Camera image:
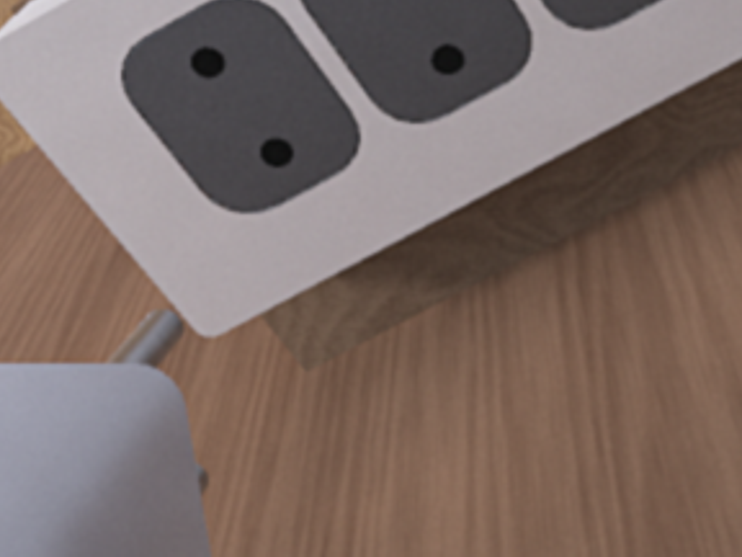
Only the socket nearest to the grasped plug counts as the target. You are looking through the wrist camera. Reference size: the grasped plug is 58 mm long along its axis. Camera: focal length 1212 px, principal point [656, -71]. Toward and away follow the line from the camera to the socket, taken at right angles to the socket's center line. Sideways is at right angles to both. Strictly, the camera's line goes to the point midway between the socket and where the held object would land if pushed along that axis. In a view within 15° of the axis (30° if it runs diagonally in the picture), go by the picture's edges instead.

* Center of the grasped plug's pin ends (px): [179, 401]
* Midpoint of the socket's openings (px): [242, 108]
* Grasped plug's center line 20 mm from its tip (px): [82, 531]
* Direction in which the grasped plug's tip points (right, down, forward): [0.08, -0.24, 0.97]
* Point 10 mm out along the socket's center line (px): [227, 138]
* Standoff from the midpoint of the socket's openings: 67.9 mm
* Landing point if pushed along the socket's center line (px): [297, 112]

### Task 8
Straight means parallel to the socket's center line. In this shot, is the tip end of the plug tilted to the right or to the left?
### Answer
It's tilted to the right.

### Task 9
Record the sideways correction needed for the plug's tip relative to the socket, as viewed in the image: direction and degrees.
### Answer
Left, 10.7°

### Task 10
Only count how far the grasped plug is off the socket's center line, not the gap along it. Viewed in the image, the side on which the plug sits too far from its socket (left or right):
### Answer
Right

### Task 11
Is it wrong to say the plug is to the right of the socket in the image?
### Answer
No

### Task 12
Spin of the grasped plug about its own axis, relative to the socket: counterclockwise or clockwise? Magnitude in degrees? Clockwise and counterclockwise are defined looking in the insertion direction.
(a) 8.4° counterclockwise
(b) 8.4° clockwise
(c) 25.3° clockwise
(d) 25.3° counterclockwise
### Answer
c

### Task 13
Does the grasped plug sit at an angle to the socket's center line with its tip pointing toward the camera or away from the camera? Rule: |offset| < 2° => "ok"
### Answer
ok
